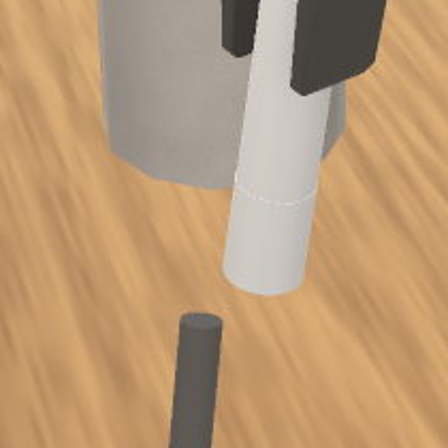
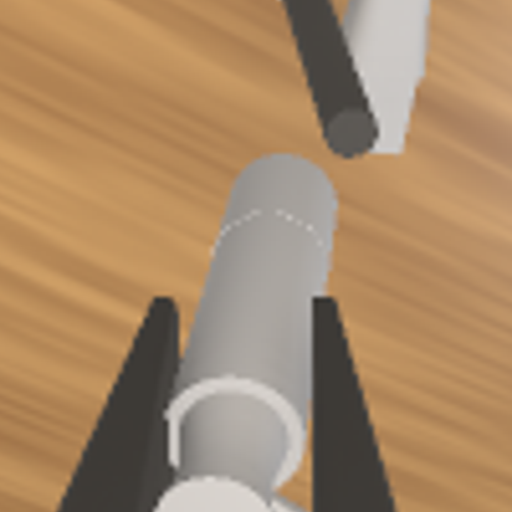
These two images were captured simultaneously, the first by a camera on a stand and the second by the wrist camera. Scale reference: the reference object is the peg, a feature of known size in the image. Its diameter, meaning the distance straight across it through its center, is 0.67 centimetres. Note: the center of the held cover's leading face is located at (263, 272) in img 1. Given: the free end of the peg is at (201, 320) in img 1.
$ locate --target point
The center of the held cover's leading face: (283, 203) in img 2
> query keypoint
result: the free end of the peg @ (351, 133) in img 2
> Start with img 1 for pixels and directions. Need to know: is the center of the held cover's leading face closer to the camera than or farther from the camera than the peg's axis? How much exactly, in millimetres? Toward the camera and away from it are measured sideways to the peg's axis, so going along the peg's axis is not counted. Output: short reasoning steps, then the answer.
Img 1: leading end at (263, 272), peg at (201, 320)
Img 2: leading end at (283, 203), peg at (351, 133)
Let g be the gap along the axis, d the offset away from img 1's camera, and s the offset to the right in img 1
s ≈ 8.8 mm
In img 1 it looks 8.1 mm out along the axis: 0.93 g + 0.37 d = 8.1
In img 2 it looks 5.1 mm out along the axis: 0.5 g + 0.76 d + 0.4 s = 5.1
Solving: g = 10.7 mm, d = -4.9 mm
So: closer, 4.9 mm
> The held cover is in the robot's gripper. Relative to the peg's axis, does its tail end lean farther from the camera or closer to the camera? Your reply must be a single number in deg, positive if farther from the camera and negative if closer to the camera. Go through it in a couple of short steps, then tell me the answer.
If it were straight, the held cover would be seen about 69° from end-on
It's seen about 55° from end-on
Its tail end leans 69 - 55 = 14° closer to the camera, so its leading end points farther from the camera
So: -14
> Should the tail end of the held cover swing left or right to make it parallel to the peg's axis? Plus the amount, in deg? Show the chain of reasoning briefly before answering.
Leading end at (263, 272)
30 mm back along its center line: (286, 110)
If it were straight, that would be at (280, 88)
The difference has a component of 7.3 px right
At about 6.68 px/mm, that's 7.3 / 6.68 = 1.1 mm
Its tail end leans asin(1.1 / 30) = 2° that way, so its leading end points left
So: left, 2°
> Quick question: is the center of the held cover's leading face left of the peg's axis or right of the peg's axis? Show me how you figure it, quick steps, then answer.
Leading end at (263, 272), peg at (201, 320)
Gap along the axis ≈ 10.7 mm
Pushed straight on, it lands at (256, 336)
Its miss has a component of 56.7 px right
Scale that way ≈ 6.45 px/mm
Offset = 56.7 / 6.45 = 8.8 mm
So: right
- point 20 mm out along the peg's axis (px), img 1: (212, 200)
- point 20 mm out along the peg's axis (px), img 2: (380, 219)
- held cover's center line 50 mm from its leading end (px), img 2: (236, 423)
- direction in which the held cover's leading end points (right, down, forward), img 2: [0.07, -0.26, 0.96]
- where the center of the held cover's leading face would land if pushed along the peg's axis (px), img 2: (272, 158)
